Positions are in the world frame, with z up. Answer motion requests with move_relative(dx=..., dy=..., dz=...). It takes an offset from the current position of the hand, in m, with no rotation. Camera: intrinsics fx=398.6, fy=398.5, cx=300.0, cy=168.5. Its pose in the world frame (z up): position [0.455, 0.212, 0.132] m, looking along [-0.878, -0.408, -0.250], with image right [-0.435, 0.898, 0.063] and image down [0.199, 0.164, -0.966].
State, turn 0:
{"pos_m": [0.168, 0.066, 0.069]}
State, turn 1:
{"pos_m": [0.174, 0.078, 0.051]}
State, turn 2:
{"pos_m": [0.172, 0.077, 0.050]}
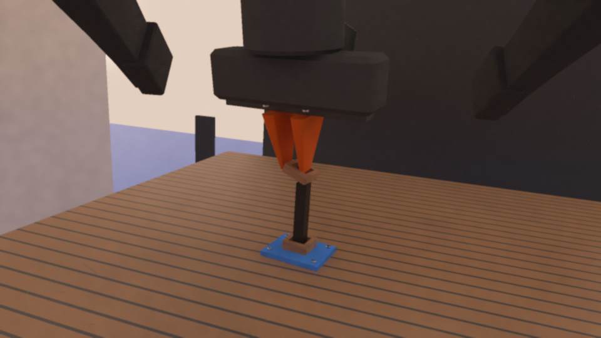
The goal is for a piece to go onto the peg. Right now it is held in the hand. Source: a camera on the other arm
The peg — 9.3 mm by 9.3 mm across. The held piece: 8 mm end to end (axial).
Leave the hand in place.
move_relative(dx=0.000, dy=0.000, dz=0.000)
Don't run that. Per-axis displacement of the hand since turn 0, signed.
[0.004, 0.011, -0.019]
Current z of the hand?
0.050
